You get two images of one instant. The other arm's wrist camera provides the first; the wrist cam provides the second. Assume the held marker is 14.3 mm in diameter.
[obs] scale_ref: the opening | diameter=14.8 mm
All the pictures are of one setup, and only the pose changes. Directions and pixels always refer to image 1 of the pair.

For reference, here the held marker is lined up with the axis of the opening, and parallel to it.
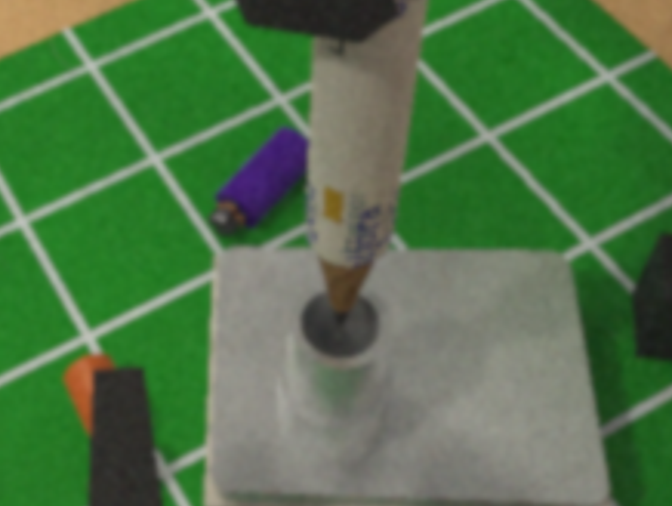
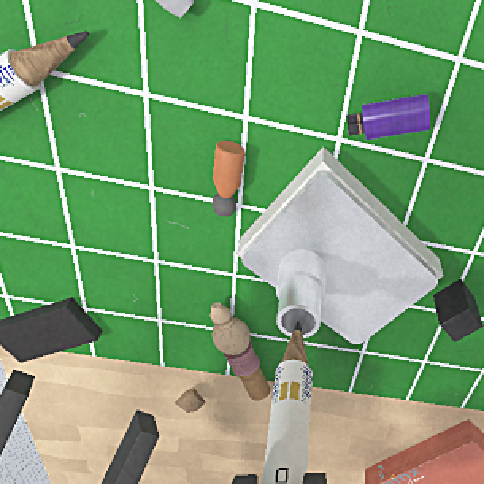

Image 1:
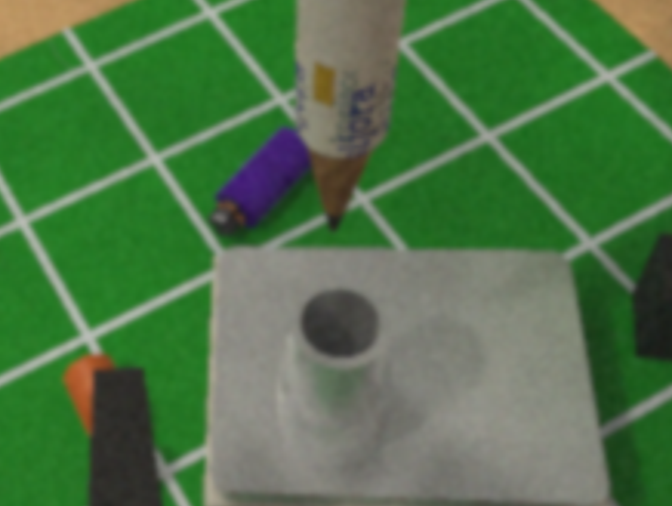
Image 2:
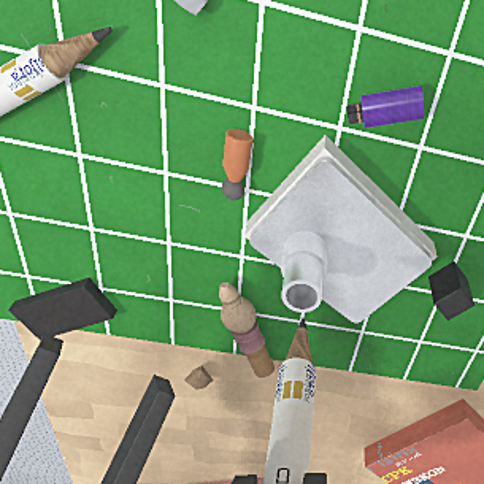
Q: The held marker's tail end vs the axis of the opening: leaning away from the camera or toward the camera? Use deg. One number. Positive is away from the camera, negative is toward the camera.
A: -1
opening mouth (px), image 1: (340, 323)

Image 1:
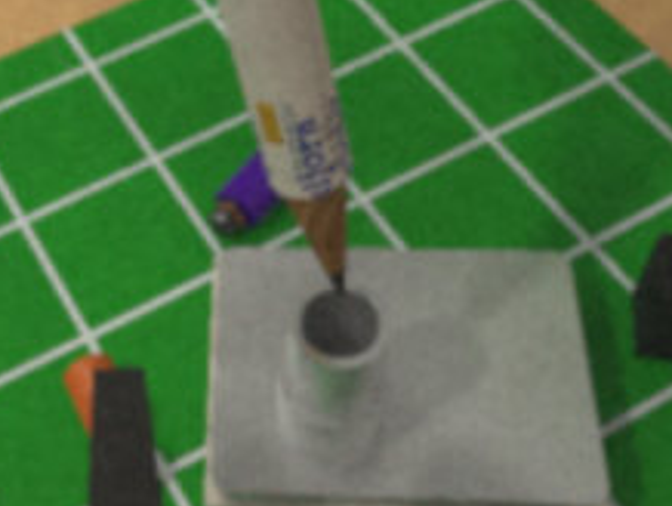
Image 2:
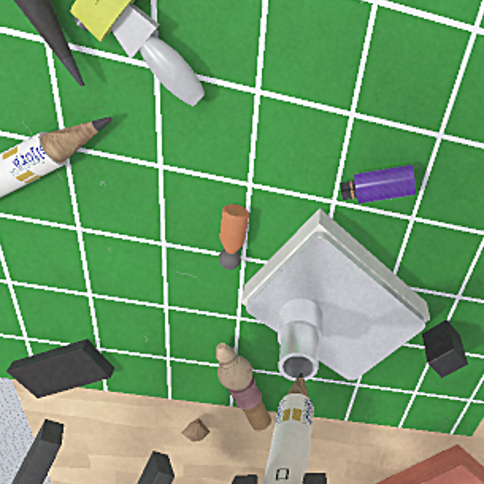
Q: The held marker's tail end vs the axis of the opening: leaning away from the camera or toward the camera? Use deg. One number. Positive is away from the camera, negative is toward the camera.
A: 11
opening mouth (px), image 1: (340, 323)

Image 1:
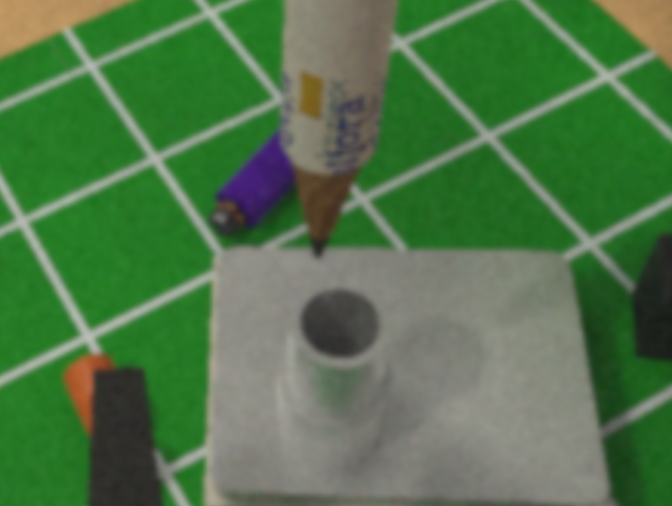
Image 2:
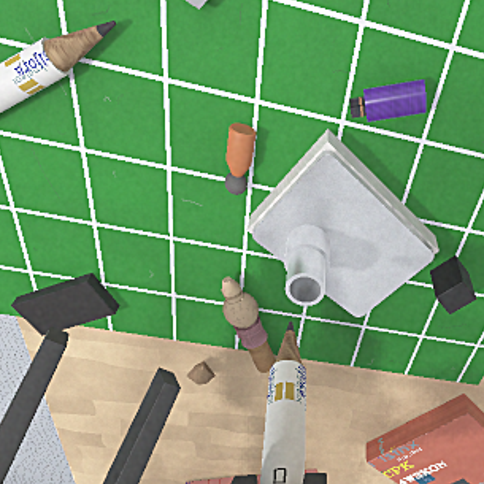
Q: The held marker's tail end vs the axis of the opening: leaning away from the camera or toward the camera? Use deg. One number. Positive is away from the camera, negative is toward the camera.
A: 2
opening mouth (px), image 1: (340, 323)

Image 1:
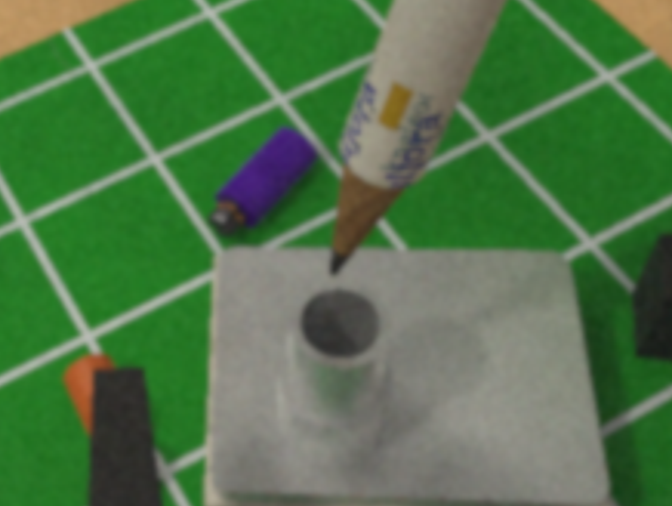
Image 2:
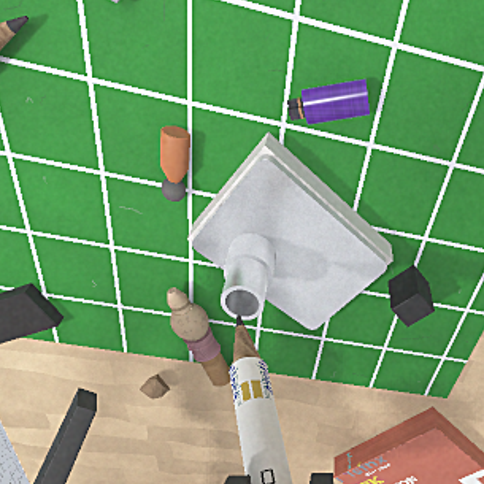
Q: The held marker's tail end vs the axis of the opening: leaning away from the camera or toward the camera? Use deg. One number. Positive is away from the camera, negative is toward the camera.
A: 8
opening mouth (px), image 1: (340, 323)
